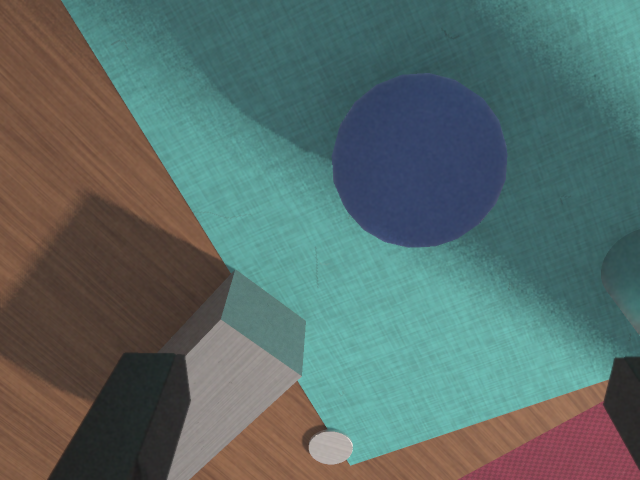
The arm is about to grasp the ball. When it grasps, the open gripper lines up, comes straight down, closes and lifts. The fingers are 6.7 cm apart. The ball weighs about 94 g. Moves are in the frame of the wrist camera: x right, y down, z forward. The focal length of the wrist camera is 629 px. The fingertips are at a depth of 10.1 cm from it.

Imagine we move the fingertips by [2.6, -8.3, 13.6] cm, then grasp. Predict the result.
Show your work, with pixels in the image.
Open fingertips: [332, 78] and [510, 78]
Their height above the table: 2.7 cm
Way in: clear.
The fingers overlap it by 2.6 cm from their tips.
They meet a corner or a slope.
That's too steep for friction to hold.
Answer: It slips out as the fingers close.

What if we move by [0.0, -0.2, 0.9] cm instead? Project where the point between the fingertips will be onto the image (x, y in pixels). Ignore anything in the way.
[390, 356]

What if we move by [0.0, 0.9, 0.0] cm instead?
[396, 432]

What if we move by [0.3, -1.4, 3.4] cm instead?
[391, 276]

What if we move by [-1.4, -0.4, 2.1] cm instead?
[312, 335]
